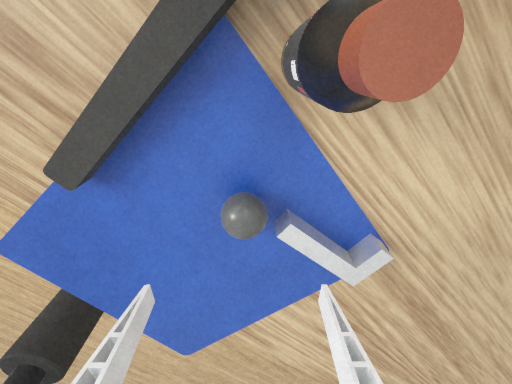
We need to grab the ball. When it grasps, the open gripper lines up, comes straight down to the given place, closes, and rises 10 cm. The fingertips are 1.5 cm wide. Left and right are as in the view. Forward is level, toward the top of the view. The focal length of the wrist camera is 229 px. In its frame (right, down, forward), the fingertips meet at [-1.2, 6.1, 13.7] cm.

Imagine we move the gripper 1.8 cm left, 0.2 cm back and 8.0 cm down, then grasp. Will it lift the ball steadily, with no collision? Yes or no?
Yes
